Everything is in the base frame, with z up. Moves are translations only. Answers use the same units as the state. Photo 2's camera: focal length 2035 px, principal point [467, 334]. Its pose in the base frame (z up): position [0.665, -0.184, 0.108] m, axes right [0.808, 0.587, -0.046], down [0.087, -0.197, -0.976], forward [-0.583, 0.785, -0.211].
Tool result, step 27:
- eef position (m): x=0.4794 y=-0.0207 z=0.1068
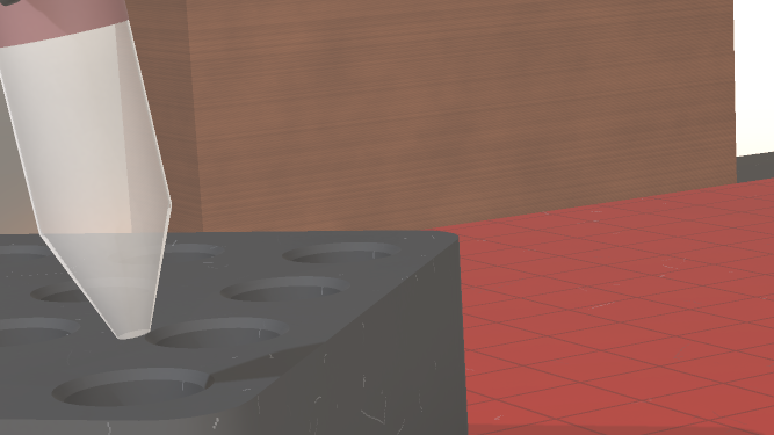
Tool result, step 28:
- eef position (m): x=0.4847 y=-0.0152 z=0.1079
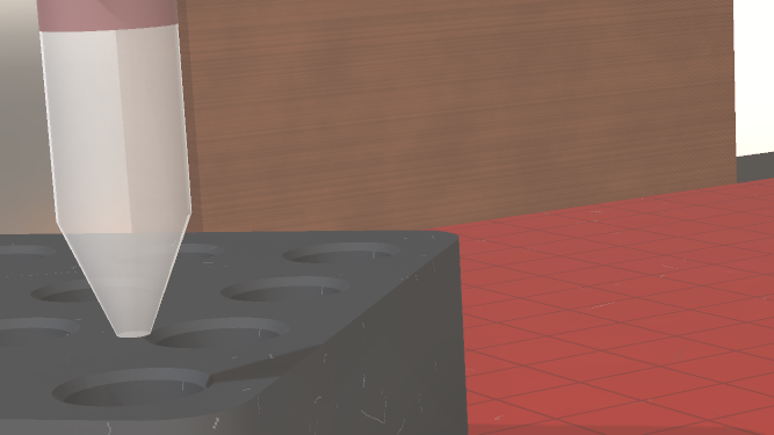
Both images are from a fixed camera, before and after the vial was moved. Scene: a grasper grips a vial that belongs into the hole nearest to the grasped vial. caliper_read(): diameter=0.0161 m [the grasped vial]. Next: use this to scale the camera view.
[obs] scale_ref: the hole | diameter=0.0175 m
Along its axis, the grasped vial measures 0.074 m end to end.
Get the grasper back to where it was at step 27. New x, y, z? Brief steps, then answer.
Now at x=0.4847 y=-0.0152 z=0.1079
Move by x=-0.0053 y=-0.0055 z=-0.0011
x: 0.4847 - 0.0053 = 0.4794
y: -0.0152 - 0.0055 = -0.0207
z: 0.1079 - 0.0011 = 0.1068
Final answer: x=0.4794 y=-0.0207 z=0.1068
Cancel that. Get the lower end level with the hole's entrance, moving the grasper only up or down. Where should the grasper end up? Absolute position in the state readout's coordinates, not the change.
x=0.4847 y=-0.0152 z=0.1006
